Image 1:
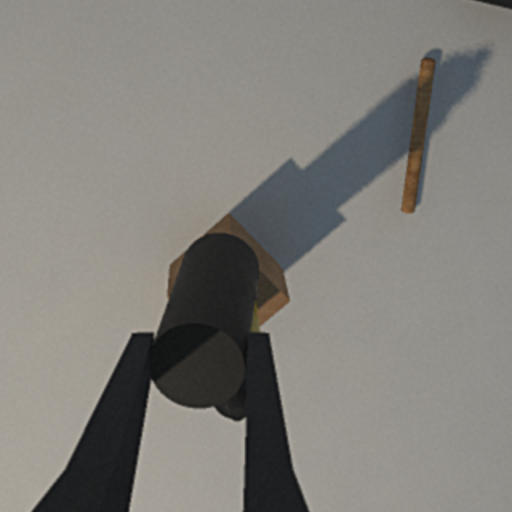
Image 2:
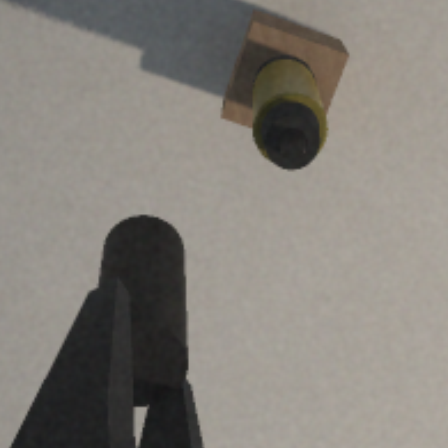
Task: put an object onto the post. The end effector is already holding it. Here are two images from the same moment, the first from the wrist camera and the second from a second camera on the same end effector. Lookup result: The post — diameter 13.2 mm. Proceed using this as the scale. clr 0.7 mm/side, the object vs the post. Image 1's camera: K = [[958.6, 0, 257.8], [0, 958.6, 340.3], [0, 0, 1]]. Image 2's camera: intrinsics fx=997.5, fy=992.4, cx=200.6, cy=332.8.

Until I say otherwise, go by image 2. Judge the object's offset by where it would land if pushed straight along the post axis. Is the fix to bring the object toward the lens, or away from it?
Toward the lens, 25.5 mm.

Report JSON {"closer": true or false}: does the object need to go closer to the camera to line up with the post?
{"closer": true}

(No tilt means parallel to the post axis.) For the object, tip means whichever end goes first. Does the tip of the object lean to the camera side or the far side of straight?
It leans to the camera side, by 5°.

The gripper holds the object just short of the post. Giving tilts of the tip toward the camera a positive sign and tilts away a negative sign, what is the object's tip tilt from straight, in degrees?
+5°

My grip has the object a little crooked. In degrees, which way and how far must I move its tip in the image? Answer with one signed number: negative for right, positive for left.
-5°

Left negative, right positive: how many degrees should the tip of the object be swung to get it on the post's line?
5°
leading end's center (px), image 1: [220, 269]
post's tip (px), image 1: [237, 414]
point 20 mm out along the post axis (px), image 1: [240, 458]
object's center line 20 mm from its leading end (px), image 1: [211, 305]
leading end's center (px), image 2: [143, 252]
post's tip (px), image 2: [293, 152]
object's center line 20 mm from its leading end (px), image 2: [141, 294]
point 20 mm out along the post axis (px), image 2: [297, 177]
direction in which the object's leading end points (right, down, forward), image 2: [-0.03, -0.49, 0.87]
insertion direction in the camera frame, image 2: [0.05, -0.41, 0.91]
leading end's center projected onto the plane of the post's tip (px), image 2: [144, 250]
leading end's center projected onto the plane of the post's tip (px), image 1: [220, 267]
